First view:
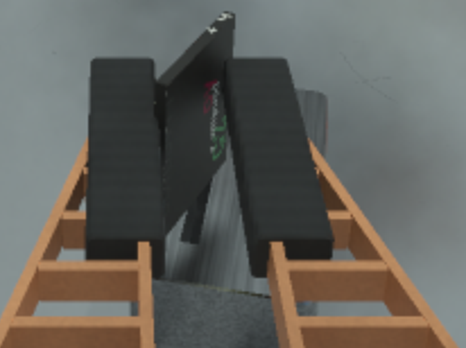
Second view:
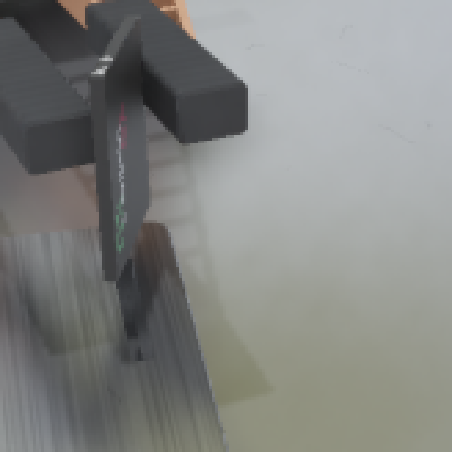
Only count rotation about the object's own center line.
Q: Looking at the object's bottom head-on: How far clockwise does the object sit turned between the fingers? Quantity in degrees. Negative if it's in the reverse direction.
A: -32
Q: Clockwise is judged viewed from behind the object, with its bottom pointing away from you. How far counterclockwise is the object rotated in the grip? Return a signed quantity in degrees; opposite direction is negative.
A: -32
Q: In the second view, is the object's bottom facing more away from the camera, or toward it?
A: Away
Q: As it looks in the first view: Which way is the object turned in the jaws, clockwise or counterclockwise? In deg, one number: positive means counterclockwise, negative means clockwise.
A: -32
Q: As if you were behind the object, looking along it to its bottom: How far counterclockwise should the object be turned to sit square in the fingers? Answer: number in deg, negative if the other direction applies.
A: +32
